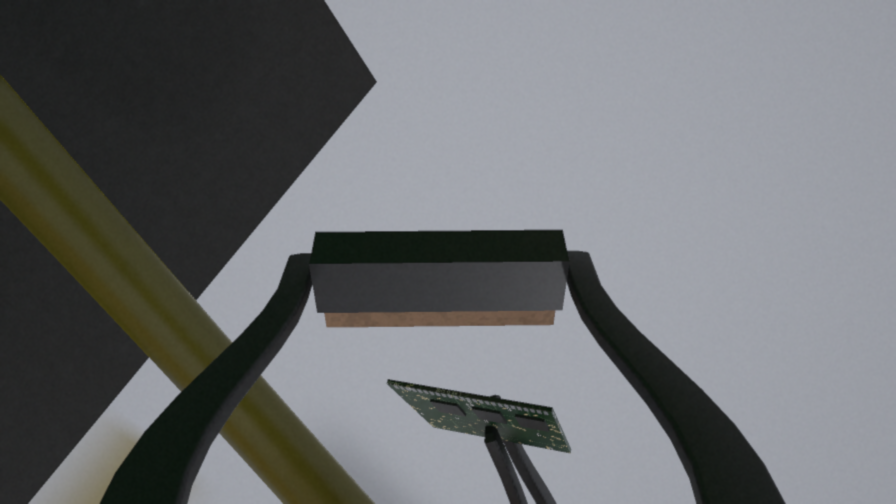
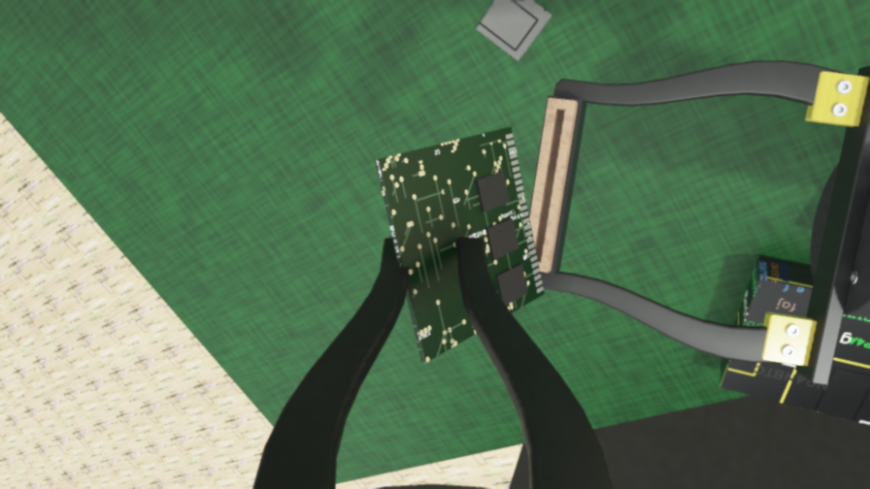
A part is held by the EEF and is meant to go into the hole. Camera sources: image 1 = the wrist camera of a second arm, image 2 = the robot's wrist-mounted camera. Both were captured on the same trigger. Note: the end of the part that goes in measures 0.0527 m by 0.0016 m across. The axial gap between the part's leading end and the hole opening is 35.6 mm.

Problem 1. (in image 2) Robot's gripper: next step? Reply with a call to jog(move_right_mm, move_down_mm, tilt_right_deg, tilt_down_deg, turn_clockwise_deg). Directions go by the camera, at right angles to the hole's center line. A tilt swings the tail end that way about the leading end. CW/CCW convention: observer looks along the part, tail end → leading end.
jog(1.5, -7.6, 23, -11, 17)
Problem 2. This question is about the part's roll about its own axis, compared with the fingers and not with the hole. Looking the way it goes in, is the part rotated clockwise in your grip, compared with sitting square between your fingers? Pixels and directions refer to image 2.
No
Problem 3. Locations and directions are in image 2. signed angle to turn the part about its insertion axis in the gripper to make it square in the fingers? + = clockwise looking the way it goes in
+17°
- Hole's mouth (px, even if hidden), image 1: [440, 313]
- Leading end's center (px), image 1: [466, 394]
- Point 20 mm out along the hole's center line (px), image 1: [440, 362]
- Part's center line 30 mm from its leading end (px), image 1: [485, 419]
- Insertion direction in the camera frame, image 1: [0.00, -0.75, -0.66]
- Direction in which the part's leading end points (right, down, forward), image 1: [-0.24, -0.44, -0.87]
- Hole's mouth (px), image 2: [548, 186]
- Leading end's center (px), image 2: [526, 211]
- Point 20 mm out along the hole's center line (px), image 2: [539, 186]
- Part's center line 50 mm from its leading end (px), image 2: [420, 255]
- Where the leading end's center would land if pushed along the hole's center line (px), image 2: [543, 207]
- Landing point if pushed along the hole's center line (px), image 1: [468, 312]
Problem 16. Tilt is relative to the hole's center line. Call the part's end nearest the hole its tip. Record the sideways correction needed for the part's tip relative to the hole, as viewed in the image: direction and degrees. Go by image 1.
Right, 14°
